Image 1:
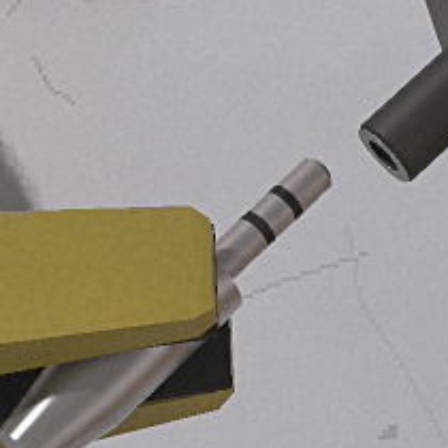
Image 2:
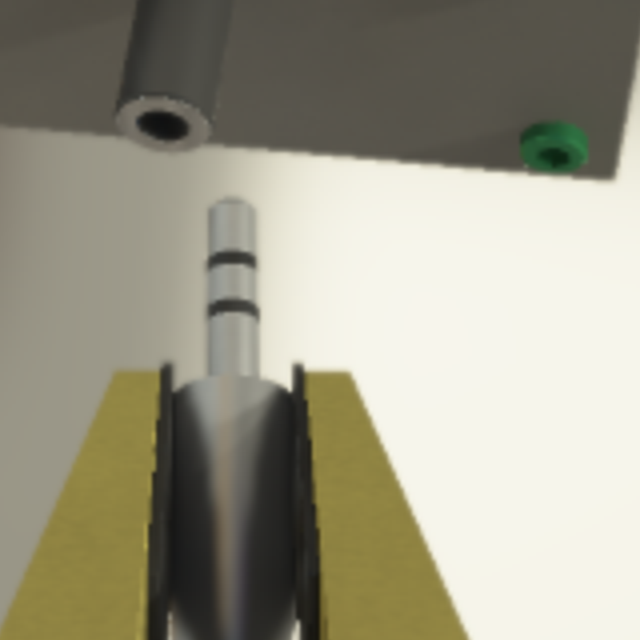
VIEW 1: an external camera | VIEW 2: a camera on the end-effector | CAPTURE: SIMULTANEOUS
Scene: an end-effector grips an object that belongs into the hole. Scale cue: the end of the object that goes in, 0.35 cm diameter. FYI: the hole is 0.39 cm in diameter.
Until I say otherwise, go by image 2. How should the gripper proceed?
Tilt the object's tail end 8° left and 4° toward the camera, pivoting on its tip. Shift the object 6 mm left and 1 mm away from the camera. Then guide it straight in.
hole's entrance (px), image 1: (383, 155)
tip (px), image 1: (321, 169)
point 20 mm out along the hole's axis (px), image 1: (221, 306)
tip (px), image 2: (232, 206)
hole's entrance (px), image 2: (163, 125)
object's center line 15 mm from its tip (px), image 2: (232, 413)
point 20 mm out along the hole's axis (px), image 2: (117, 377)
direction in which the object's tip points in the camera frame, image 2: [0.00, -0.82, 0.57]
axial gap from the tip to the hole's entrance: 6 mm
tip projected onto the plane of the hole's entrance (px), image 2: (243, 132)
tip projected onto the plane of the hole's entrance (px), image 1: (370, 123)
